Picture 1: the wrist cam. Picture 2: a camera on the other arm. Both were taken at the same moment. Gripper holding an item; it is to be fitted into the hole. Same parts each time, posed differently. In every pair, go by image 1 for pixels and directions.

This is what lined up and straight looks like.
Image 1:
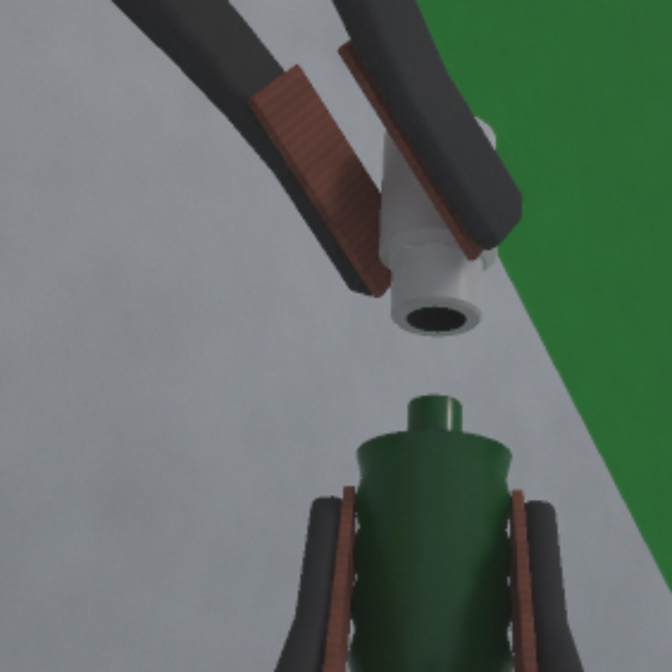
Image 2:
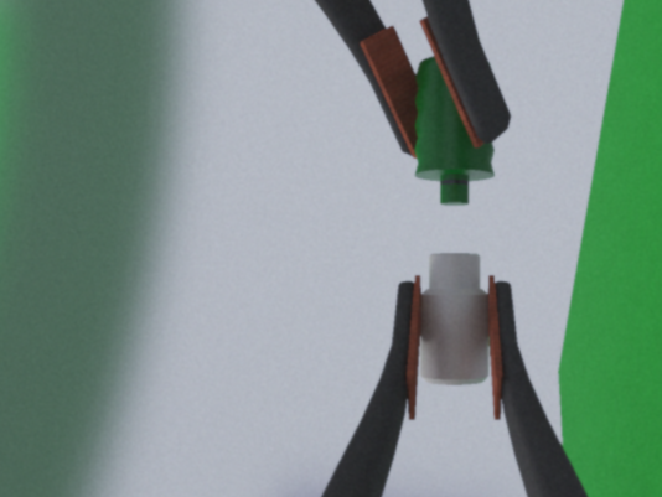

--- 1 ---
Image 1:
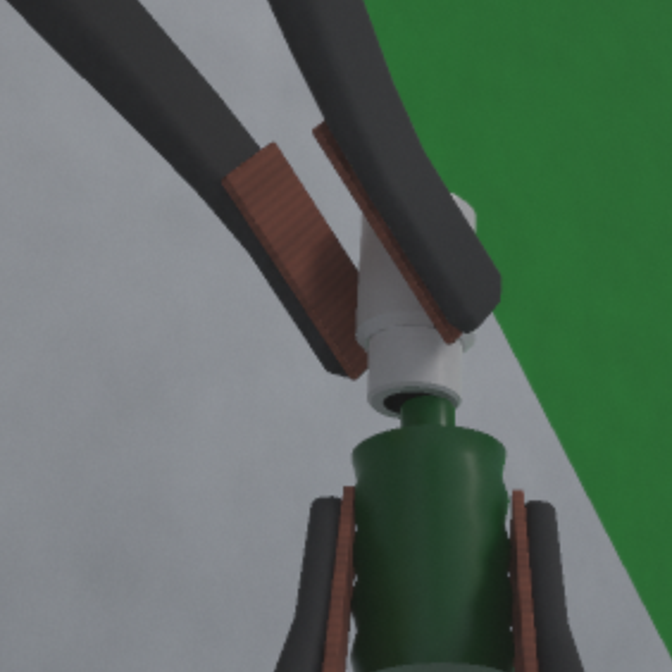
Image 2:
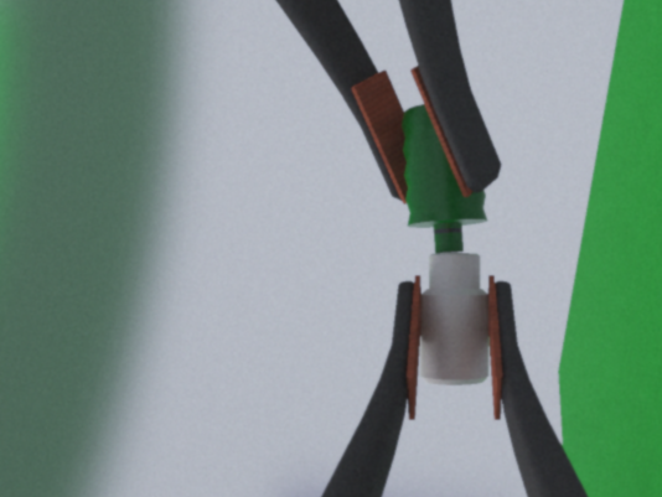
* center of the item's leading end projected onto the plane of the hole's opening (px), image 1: (427,404)

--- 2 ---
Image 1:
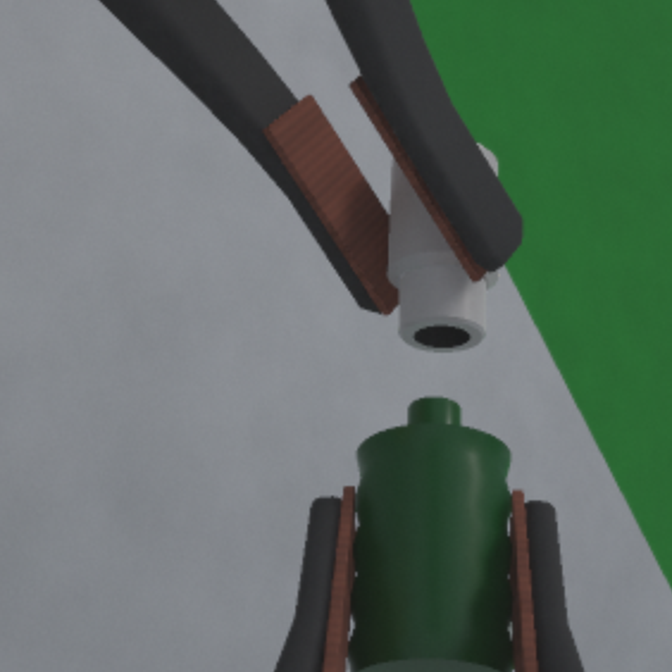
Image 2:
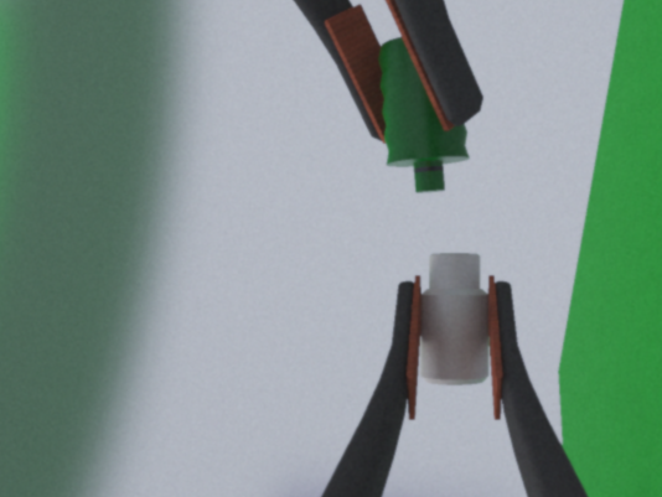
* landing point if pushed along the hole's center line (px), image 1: (436,309)

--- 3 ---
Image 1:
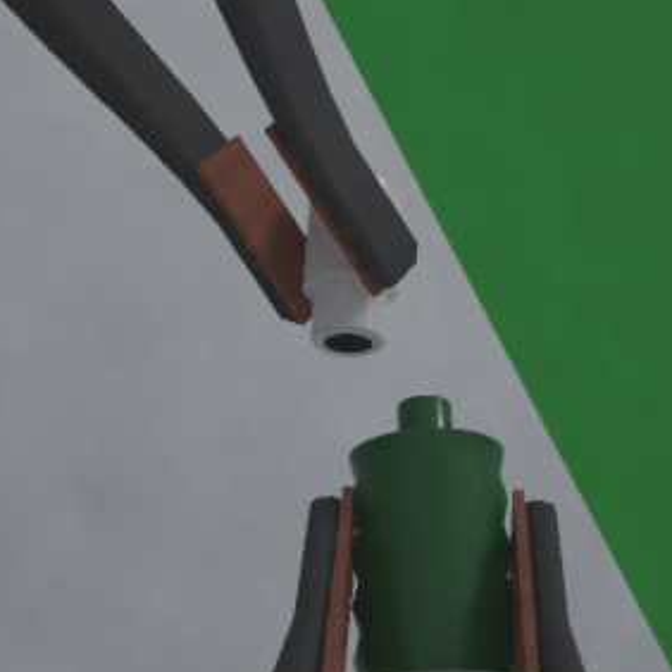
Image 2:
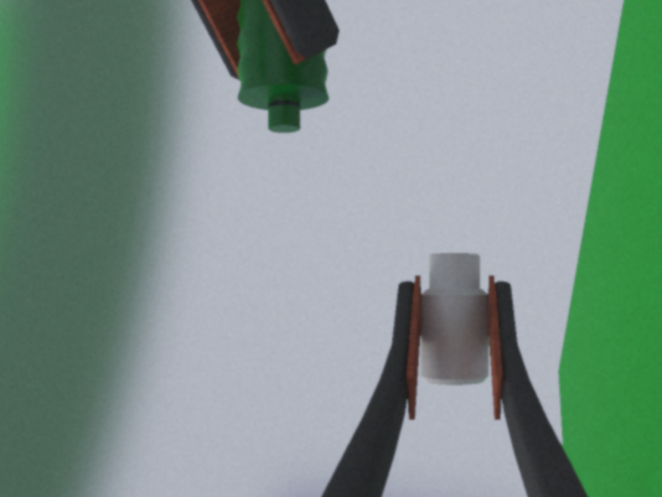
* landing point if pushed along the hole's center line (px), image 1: (427,228)

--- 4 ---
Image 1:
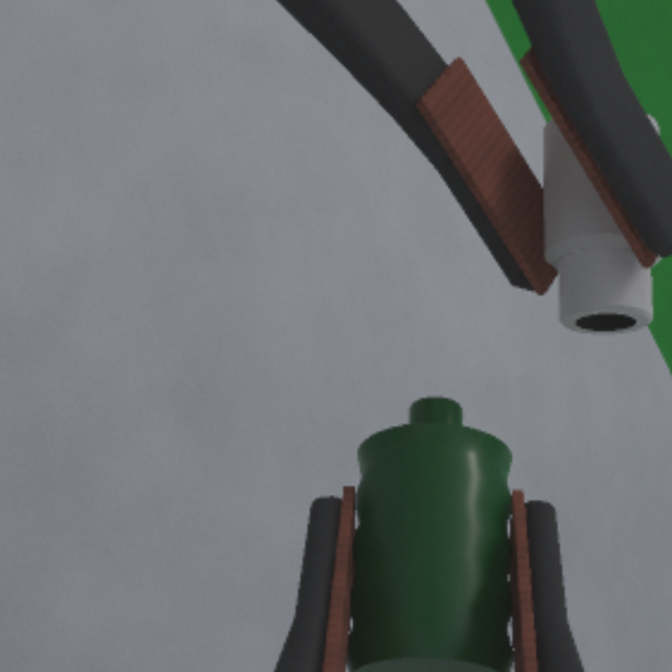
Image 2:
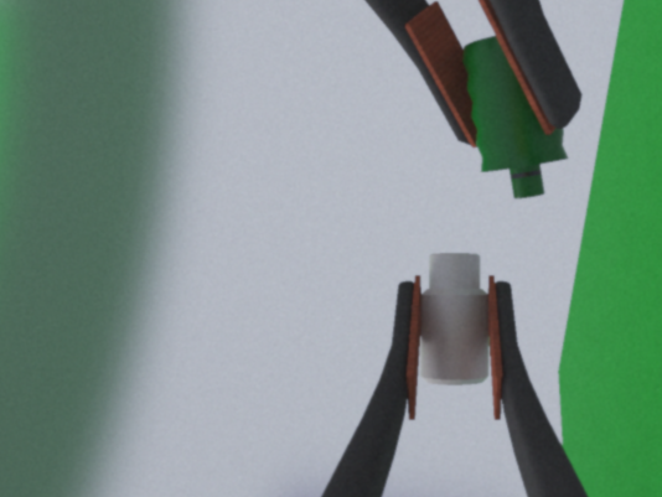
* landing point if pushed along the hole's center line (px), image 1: (437,320)
